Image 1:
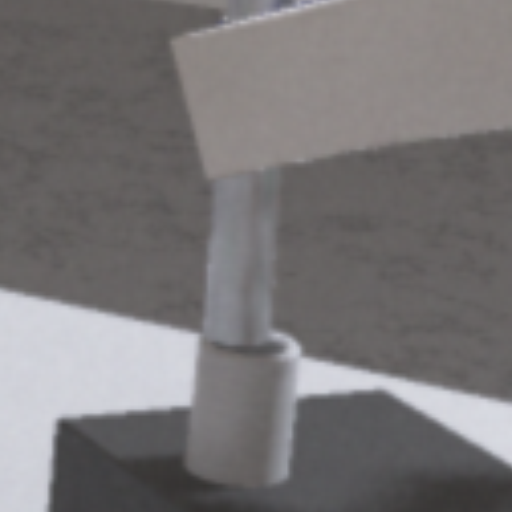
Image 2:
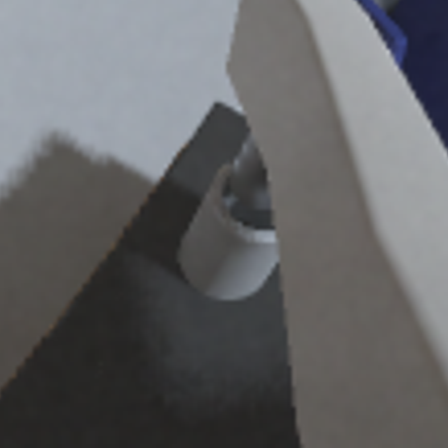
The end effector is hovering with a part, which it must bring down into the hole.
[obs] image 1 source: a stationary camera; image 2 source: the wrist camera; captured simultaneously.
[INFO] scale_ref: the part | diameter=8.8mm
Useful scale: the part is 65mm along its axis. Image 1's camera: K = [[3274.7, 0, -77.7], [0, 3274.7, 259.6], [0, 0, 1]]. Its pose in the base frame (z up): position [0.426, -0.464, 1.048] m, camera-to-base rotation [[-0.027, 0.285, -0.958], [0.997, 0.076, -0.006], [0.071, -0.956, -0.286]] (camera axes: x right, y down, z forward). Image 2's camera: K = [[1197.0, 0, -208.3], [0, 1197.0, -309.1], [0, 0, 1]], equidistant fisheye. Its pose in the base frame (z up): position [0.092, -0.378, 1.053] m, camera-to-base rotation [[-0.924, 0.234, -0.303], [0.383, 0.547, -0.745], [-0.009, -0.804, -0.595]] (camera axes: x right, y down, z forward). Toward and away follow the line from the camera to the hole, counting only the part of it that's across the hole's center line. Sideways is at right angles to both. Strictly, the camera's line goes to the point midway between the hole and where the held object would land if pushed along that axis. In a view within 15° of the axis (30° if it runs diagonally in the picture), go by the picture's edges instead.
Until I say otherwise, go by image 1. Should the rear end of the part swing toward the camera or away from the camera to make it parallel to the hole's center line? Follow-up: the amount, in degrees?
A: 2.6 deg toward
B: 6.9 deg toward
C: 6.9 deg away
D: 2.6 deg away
A

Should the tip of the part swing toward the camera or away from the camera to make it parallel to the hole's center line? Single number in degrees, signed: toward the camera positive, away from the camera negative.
-2.6

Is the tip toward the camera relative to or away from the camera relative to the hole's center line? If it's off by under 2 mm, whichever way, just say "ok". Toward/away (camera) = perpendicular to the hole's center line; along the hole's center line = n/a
ok

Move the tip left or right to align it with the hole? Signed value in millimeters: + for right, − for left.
1.9

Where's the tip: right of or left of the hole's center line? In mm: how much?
1.9 mm left

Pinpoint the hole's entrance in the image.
[249, 342]

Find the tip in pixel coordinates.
[235, 336]

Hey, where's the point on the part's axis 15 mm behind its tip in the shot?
[244, 228]

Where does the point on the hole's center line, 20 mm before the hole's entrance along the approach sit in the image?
[264, 199]

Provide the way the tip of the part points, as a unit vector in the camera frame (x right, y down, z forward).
[-0.05, 0.97, 0.24]

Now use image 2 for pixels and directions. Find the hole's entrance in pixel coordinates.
[261, 197]

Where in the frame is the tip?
[259, 183]

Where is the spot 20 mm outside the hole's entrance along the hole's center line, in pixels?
[307, 114]

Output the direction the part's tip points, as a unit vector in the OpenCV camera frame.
[-0.03, 0.83, 0.56]

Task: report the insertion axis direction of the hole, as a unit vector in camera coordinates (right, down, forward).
[0.01, 0.80, 0.59]

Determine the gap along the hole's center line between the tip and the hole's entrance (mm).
0.4

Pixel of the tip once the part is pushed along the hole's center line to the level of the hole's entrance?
[258, 184]

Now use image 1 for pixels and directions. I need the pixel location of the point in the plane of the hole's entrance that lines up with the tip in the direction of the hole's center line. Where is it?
[235, 339]
